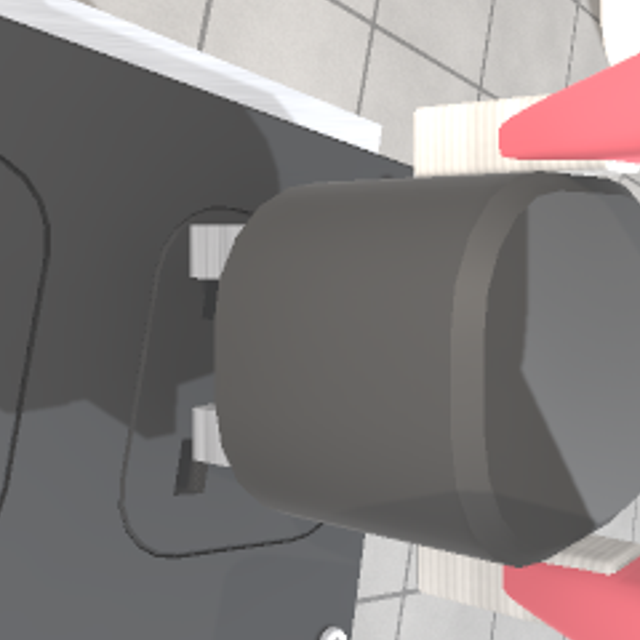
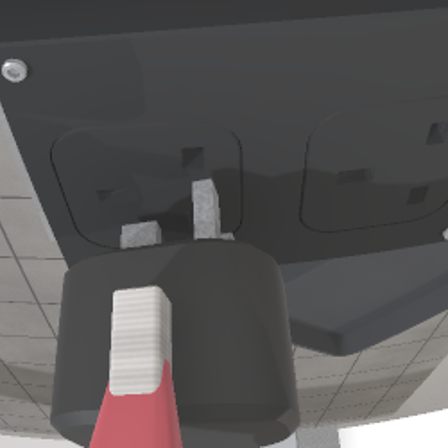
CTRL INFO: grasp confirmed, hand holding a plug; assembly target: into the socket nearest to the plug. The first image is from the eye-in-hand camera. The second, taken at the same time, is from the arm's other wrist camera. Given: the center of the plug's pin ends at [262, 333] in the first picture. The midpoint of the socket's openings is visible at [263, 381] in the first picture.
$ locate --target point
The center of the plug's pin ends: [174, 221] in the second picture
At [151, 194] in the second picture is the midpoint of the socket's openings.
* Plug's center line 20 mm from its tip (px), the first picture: [378, 342]
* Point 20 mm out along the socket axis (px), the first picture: [373, 401]
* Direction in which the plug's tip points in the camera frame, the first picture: [-0.84, 0.00, 0.55]
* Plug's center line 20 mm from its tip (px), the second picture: [175, 302]
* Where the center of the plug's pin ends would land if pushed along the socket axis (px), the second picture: [174, 210]
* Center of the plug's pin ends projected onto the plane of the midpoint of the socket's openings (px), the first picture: [246, 331]
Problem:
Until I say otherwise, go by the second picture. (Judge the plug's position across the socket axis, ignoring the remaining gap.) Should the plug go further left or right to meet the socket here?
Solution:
left
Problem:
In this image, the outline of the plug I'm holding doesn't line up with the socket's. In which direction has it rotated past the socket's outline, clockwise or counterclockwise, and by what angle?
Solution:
Counterclockwise, 10°.
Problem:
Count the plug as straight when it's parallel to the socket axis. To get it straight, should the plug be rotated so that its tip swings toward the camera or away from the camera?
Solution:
Away from the camera
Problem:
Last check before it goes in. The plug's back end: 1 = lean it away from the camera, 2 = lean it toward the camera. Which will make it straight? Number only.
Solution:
2
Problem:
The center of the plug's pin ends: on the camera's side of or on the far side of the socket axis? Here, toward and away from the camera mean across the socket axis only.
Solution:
Far side
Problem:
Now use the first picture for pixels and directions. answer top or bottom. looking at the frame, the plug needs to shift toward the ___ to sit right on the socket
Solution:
bottom
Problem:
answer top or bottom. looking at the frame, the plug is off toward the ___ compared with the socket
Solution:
top
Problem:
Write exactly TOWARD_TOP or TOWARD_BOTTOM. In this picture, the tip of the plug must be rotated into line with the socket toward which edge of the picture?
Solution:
TOWARD_TOP
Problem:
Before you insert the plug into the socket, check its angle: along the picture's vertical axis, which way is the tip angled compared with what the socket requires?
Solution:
Down
